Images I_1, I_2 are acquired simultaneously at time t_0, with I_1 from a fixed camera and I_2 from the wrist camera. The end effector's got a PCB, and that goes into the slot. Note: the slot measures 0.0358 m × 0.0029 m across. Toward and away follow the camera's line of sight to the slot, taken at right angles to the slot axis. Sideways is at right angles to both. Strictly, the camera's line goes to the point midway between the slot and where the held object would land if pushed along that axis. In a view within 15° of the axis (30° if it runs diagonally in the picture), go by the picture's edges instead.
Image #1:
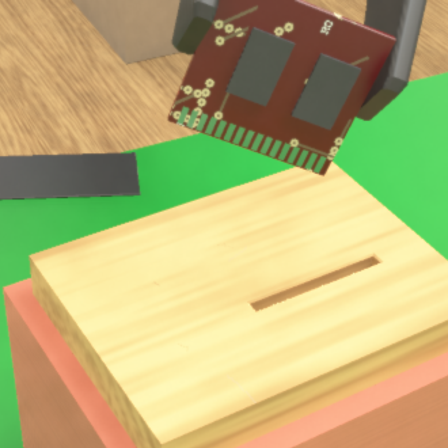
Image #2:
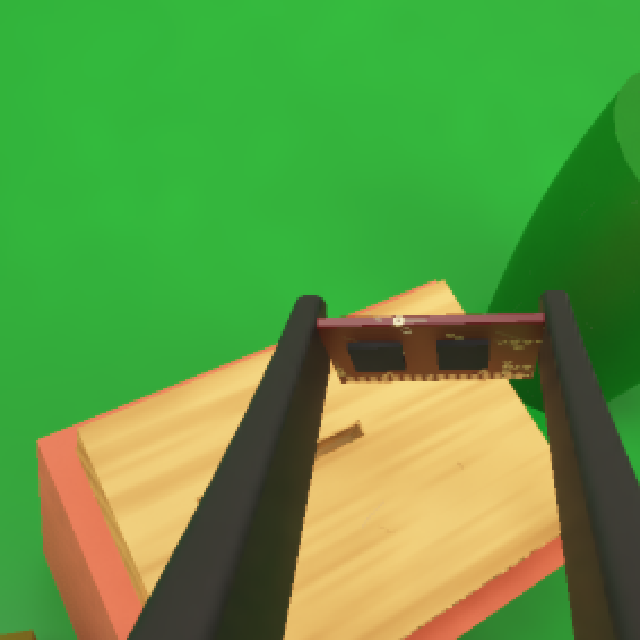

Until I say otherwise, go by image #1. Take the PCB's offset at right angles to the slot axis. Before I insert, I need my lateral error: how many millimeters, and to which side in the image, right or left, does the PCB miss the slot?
19 mm, left
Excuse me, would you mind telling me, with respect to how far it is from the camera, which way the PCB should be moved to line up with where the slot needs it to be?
Farther from the camera
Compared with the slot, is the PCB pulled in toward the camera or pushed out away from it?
Pulled in
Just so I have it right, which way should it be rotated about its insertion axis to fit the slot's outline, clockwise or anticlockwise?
Anticlockwise
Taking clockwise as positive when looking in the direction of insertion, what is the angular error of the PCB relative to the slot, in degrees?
30.7°
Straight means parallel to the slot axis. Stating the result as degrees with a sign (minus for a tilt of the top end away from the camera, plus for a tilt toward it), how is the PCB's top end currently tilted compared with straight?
-13.2°
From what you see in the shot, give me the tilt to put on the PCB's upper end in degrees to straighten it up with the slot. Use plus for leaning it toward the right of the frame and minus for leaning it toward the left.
-17.4°
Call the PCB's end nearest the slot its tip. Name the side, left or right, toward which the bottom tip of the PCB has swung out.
left
